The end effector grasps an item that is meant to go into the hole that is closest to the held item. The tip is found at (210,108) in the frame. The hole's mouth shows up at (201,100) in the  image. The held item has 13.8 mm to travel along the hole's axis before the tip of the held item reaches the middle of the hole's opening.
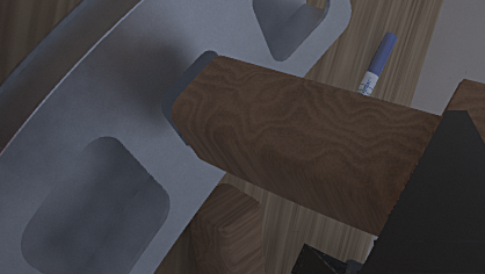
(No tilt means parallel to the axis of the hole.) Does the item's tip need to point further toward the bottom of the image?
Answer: No

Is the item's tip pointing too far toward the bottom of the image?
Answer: Yes

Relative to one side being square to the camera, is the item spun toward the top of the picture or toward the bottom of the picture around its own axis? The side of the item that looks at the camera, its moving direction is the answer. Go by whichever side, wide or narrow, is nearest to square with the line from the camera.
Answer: up

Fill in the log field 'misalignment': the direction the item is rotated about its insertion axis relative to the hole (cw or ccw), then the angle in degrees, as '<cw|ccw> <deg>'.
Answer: cw 3

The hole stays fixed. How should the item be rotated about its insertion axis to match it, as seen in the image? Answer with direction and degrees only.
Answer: counterclockwise 3 degrees

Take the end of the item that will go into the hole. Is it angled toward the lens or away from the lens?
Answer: Away from the lens

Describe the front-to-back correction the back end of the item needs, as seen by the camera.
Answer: Leaning away from the camera

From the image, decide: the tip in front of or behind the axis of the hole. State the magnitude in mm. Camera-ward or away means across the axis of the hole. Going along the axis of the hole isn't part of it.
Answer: in front, 8 mm
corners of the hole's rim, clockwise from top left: (212,43), (240,97), (193,154), (155,103)
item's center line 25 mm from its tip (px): (261,127)
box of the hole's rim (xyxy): [155, 43, 240, 154]
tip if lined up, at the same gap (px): (224,112)
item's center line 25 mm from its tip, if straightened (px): (259,133)
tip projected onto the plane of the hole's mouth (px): (187,95)
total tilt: 5°
